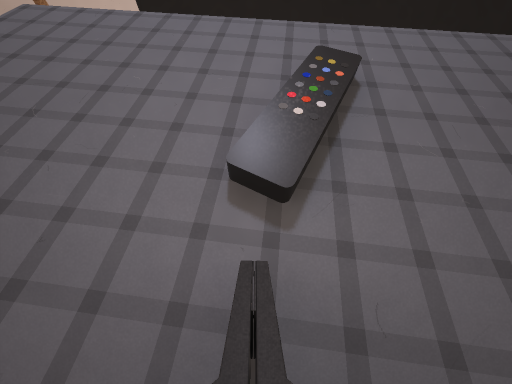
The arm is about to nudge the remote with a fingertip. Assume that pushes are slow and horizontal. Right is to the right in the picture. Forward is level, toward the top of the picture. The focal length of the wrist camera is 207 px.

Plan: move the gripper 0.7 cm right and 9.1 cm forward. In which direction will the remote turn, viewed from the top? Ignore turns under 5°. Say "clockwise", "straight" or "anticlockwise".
clockwise

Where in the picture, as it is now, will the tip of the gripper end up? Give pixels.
(264, 140)

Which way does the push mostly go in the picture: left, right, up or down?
up

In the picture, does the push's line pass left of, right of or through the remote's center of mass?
Left of it

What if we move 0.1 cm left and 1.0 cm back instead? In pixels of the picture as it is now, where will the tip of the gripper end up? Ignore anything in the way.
(250, 304)

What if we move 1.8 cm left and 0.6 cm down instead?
(217, 282)

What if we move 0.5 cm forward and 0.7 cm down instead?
(253, 271)

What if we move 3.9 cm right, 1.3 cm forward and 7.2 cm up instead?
(447, 153)
